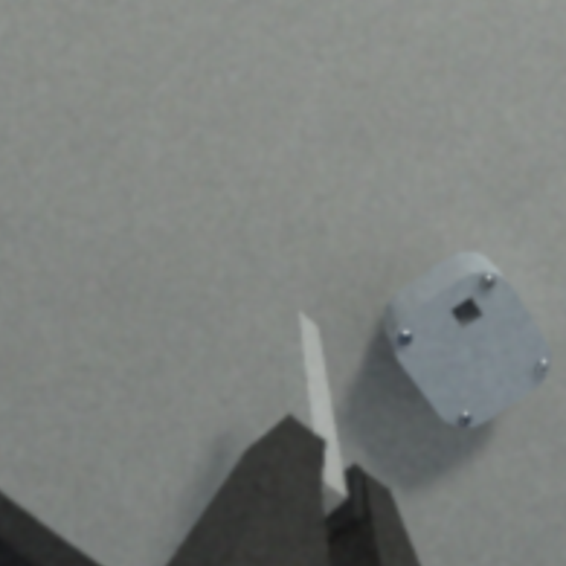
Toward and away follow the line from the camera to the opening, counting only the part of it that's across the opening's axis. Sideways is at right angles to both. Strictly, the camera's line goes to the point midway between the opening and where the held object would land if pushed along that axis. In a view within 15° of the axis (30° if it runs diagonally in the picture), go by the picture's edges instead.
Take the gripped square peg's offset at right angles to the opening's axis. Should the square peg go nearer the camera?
No
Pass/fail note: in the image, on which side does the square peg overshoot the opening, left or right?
Left
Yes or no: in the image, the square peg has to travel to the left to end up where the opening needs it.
No
